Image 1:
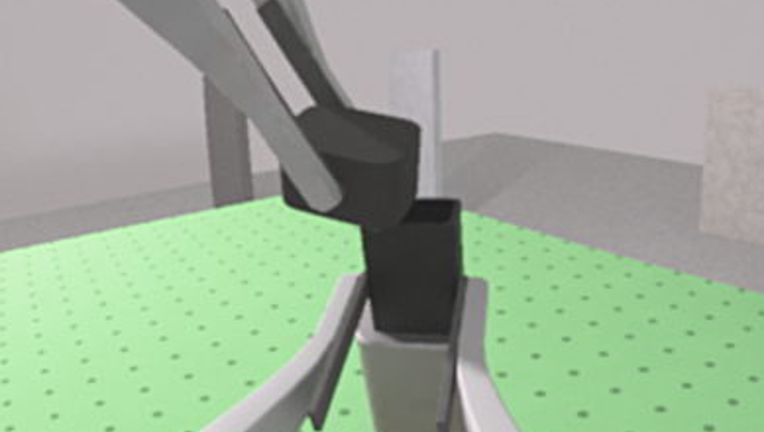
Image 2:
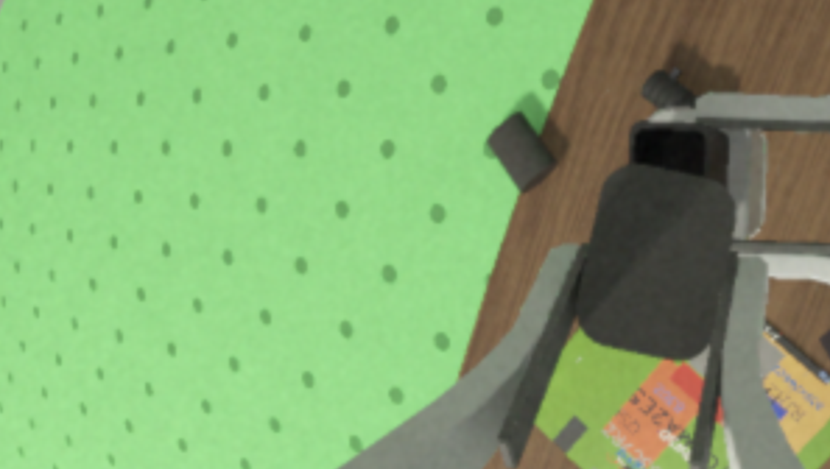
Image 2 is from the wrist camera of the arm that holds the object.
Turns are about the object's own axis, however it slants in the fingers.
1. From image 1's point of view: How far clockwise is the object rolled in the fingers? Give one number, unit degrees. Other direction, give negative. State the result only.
8

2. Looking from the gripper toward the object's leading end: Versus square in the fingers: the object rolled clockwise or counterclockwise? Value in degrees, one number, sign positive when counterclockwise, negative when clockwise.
-8

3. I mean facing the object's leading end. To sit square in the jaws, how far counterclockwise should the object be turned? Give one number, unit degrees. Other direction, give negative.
-8

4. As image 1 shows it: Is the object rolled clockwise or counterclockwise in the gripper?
Clockwise

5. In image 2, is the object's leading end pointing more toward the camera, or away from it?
Away
